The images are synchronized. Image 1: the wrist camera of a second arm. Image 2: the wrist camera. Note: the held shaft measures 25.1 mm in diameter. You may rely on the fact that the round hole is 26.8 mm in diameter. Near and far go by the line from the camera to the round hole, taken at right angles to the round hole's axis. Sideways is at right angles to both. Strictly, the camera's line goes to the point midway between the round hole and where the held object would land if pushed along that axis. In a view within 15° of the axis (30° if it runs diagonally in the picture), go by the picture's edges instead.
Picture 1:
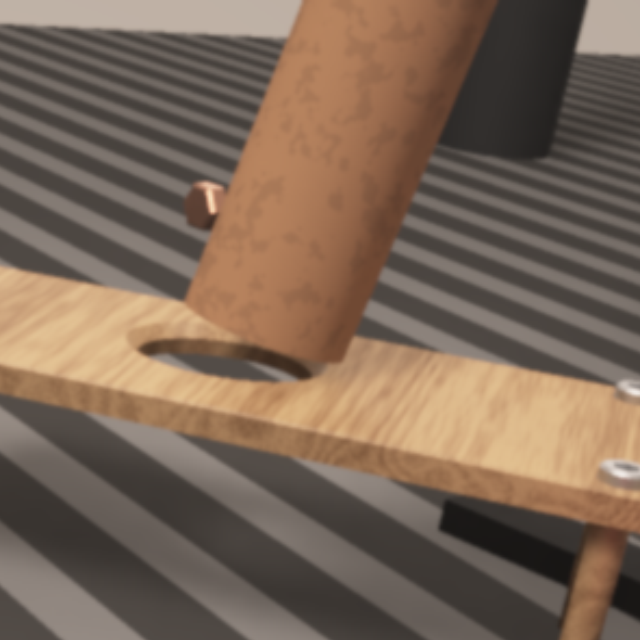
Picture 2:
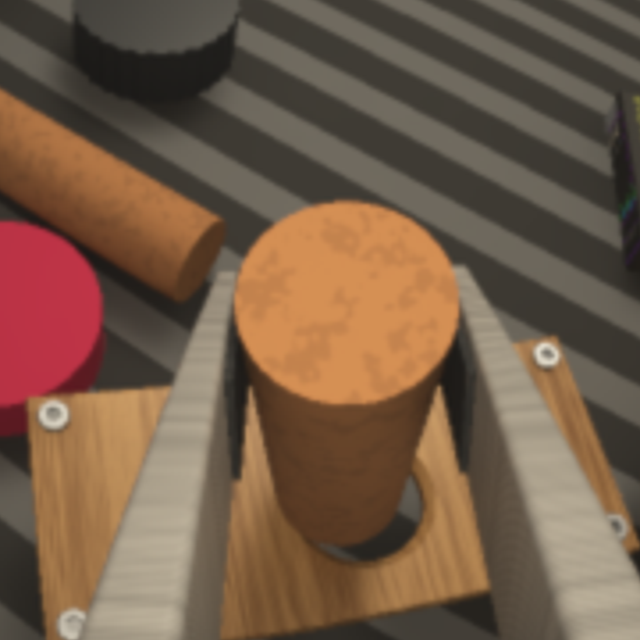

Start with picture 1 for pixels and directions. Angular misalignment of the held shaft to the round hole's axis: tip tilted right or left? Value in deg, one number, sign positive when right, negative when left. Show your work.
Tip at x=263, y=330
30 mm back along its center line: x=343, y=136
If it were straight, that would be at x=301, y=127
The difference has a component of 43.0 px right
At about 7.09 px/mm, that's 43.0 / 7.09 = 6.1 mm
Its upper end leans asin(6.1 / 30) = 12° that way, so its tip points left
So: -12

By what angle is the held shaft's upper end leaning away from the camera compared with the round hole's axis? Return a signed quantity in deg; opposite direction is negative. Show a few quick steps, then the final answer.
If it were straight, the held shaft would be seen about 76° from end-on
It's seen about 80° from end-on
Its upper end leans 80 - 76 = 4° farther from the camera, so its tip points closer to the camera
So: 4

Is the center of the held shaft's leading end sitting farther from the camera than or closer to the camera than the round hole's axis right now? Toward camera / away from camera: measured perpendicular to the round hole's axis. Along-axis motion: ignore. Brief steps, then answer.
Picture 1: tip at x=263, y=330, round hole at x=226, y=350
Picture 2: tip at x=338, y=484, round hole at x=362, y=496
Let g be the gap along the axis, d the offset away from picture 1's camera, and s the offset to the right in picture 1
s ≈ 4.9 mm
In picture 1 it looks 3.8 mm out along the axis: 0.97 g + 0.26 d = 3.8
In picture 2 it looks -5.2 mm across the axis (right is positive): 0.76 d - 0.65 s = -5.2
Solving: g = 4.6 mm, d = -2.7 mm
So: closer

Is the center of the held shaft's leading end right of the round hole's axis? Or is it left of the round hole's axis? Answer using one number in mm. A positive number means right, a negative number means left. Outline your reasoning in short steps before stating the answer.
Tip at x=263, y=330, round hole at x=226, y=350
Gap along the axis ≈ 4.7 mm
Pushed straight in, it lands at x=258, y=360
Its miss has a component of 33.0 px right
Scale that way ≈ 6.7 px/mm
Offset = 33.0 / 6.7 = 4.9 mm
So: 4.9
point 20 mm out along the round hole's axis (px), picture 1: x=249, y=220
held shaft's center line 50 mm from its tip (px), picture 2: x=342, y=401
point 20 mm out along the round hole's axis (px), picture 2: x=383, y=456
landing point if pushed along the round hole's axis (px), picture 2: x=334, y=492
